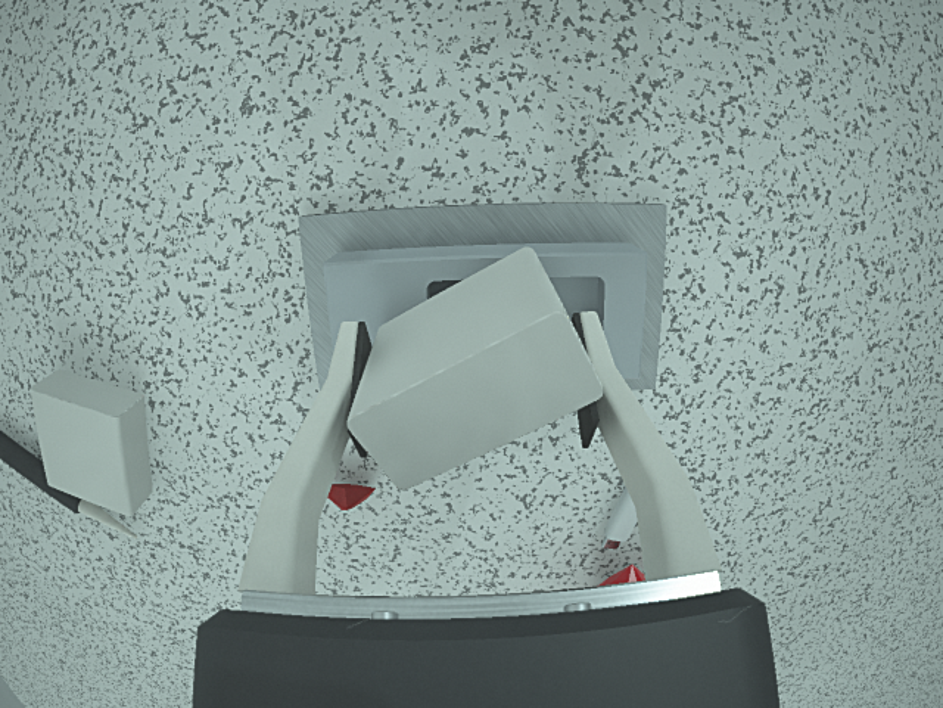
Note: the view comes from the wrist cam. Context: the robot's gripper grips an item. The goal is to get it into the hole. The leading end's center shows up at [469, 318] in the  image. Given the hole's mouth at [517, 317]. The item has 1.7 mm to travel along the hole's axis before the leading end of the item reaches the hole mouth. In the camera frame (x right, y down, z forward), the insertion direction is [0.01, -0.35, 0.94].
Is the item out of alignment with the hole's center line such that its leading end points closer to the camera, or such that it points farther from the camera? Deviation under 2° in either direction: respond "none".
Closer
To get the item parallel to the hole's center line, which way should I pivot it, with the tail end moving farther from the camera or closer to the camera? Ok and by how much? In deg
5° closer
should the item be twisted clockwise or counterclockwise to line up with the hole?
clockwise
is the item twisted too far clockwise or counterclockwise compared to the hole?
counterclockwise
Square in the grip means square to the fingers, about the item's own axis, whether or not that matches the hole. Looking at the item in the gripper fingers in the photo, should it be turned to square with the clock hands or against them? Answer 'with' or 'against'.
with
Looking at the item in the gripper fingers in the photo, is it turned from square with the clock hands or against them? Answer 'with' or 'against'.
against
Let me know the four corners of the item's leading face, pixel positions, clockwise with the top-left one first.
[375, 328], [530, 243], [565, 309], [415, 386]
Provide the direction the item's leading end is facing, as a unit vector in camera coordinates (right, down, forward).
[-0.02, -0.43, 0.90]
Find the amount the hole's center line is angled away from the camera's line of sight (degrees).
17
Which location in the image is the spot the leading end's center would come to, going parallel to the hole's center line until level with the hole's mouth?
[469, 317]
